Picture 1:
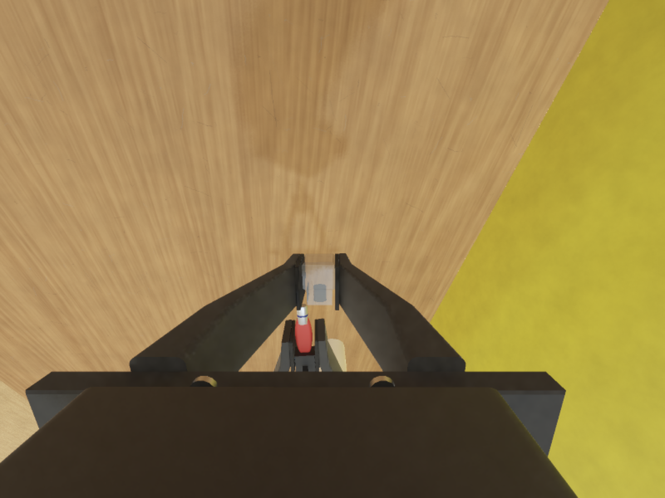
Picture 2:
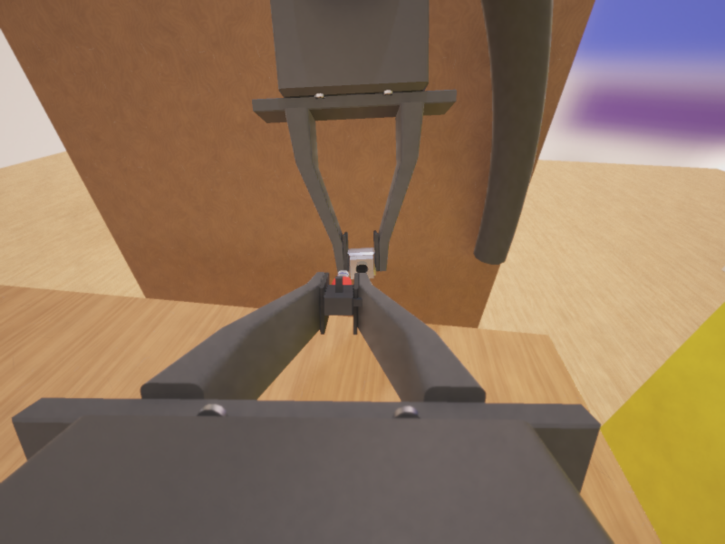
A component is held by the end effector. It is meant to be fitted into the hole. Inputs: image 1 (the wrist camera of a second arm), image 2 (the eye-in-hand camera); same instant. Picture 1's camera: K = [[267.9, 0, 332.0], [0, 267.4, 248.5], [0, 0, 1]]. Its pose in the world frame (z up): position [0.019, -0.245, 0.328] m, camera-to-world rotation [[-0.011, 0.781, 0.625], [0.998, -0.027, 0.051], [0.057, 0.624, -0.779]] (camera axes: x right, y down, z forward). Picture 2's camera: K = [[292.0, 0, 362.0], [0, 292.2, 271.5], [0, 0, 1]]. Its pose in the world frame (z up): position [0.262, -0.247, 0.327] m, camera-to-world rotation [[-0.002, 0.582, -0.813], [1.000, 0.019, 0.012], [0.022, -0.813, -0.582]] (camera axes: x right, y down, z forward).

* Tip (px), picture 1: (301, 305)
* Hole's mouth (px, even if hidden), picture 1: (320, 299)
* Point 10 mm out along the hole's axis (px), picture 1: (320, 315)
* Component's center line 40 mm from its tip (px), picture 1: (305, 364)
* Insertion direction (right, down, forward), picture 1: [-0.01, -0.94, -0.33]
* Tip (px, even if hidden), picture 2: (343, 273)
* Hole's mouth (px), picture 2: (361, 269)
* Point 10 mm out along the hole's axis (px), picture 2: (361, 274)
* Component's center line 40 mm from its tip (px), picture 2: (339, 301)
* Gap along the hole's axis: 4 mm
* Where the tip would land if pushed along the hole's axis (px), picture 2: (343, 271)
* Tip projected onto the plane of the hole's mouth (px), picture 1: (301, 298)

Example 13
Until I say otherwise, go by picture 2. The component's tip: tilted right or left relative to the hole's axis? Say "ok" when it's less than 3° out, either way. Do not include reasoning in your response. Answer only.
ok

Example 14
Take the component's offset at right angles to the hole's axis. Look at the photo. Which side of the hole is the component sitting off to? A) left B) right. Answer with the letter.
A

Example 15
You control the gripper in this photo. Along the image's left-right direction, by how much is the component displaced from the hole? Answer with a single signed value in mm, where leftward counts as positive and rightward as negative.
+10 mm

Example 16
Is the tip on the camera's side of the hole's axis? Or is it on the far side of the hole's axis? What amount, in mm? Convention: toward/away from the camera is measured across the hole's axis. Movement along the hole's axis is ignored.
Far side, 2 mm

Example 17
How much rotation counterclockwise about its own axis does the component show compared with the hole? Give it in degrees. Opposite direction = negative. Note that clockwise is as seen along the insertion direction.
-4

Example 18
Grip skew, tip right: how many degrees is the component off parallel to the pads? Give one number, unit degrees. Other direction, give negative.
-1

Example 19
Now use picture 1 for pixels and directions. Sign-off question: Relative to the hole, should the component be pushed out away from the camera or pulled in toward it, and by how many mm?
In toward the camera, 2 mm
